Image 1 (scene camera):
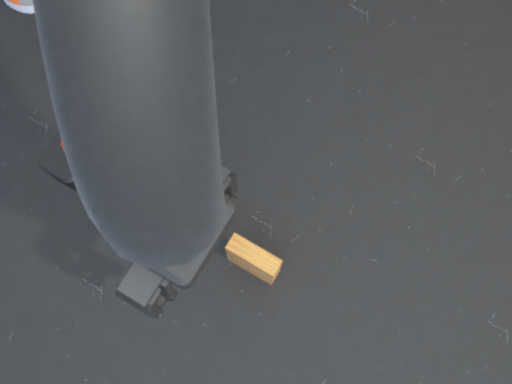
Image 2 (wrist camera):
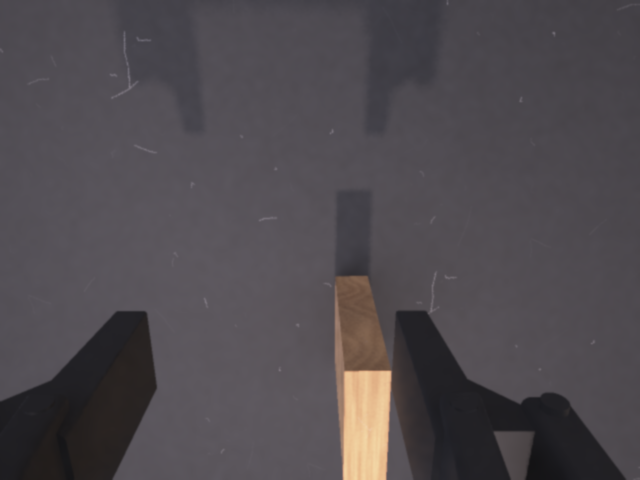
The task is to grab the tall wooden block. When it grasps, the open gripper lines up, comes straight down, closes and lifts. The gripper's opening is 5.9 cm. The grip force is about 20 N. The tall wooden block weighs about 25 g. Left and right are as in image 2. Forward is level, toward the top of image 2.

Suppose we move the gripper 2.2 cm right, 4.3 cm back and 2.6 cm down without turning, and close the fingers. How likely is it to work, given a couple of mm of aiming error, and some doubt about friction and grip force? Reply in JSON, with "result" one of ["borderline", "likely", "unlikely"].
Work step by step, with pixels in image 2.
Open fingertips: (261, 419) and (441, 418)
Their height above the table: 6.4 cm
Way in: clear.
The fingers overlap it by 0.5 cm from their tips.
They meet a corner or a slope.
That's too steep for friction to hold.
Answer: {"result": "unlikely"}
